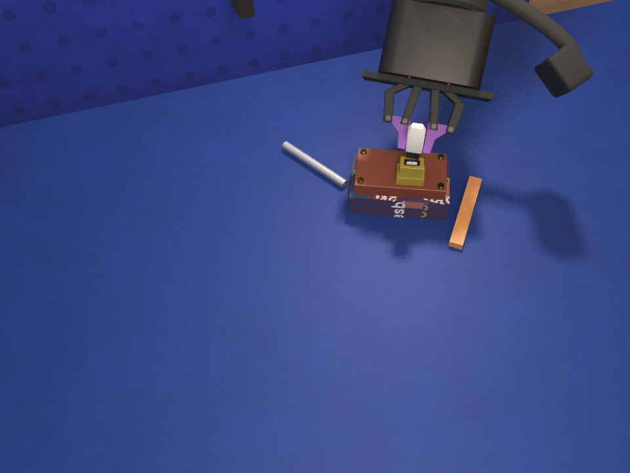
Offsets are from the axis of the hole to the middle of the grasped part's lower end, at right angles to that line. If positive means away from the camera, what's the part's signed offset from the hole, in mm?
+3.8 mm
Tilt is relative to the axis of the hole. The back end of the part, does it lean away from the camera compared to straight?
No
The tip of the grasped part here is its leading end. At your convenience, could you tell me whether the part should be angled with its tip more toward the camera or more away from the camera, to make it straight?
Toward
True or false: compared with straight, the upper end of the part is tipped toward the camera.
True
